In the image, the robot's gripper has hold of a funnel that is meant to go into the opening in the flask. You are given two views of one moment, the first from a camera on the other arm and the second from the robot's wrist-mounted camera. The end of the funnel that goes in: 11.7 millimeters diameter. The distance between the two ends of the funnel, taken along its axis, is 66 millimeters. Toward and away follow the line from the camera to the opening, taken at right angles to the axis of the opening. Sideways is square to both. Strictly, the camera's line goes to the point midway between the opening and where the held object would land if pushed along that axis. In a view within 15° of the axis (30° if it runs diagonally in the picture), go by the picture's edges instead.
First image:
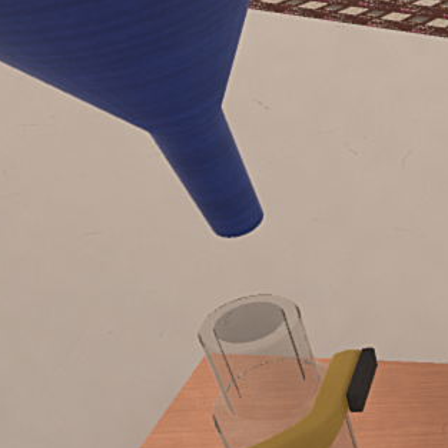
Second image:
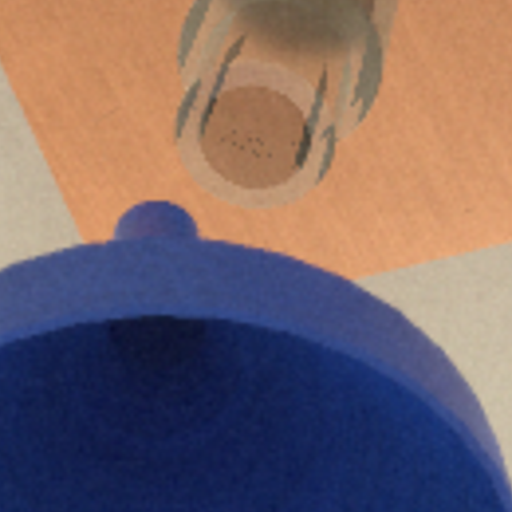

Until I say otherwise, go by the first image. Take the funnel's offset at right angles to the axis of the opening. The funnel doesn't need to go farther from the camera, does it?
No, it doesn't.
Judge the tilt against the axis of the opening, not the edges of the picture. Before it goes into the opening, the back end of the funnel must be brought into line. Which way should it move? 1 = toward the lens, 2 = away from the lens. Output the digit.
2
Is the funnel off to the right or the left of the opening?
It's off to the right.
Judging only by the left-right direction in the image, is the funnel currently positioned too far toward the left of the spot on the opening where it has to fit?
No
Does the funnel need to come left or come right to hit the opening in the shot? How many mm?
Left, 3.9 mm
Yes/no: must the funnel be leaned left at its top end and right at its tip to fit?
no
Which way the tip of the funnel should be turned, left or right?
It should be turned to the left.
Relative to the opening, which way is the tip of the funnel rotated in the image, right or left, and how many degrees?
Right, 7 degrees
